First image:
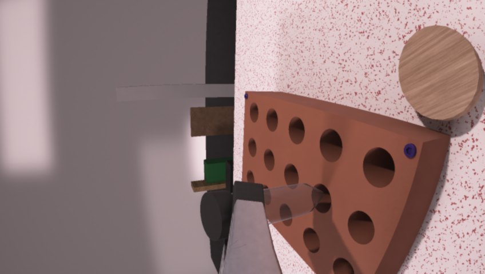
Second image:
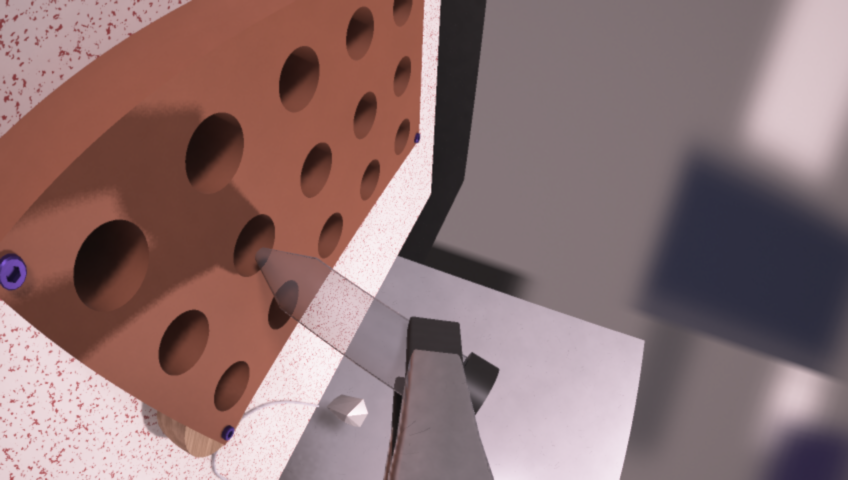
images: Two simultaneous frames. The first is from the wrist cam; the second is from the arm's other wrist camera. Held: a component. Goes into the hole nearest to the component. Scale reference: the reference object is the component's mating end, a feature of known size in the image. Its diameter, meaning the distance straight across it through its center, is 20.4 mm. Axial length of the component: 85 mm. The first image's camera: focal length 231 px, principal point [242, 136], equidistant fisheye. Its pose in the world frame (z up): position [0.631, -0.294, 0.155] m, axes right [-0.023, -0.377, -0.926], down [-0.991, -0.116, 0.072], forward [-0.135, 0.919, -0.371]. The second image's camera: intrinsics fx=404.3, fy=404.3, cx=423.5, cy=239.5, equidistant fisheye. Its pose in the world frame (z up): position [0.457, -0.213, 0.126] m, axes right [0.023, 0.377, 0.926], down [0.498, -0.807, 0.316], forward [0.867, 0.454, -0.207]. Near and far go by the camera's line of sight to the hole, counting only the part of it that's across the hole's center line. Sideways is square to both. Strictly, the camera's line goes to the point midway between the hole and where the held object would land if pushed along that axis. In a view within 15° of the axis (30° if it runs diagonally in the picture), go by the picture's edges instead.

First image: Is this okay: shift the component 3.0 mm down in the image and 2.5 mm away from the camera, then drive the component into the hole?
Not yet. Swing the component's rear end 12° away from the camera, pivoting on its leading end. Then make that move, and guide it straight in.
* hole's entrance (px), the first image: [320, 198]
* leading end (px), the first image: [321, 194]
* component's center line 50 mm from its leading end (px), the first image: [266, 206]
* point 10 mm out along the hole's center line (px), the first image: [310, 201]
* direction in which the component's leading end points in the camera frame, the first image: [0.84, 0.02, 0.55]
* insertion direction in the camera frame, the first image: [0.93, -0.07, 0.37]
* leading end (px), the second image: [260, 254]
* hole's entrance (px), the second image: [255, 246]
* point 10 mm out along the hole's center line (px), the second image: [278, 256]
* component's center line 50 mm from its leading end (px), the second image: [379, 340]
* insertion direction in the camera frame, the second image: [-0.93, -0.32, 0.21]
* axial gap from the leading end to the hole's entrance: 0.8 mm
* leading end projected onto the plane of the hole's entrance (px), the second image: [258, 253]
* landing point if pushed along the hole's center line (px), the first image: [322, 193]
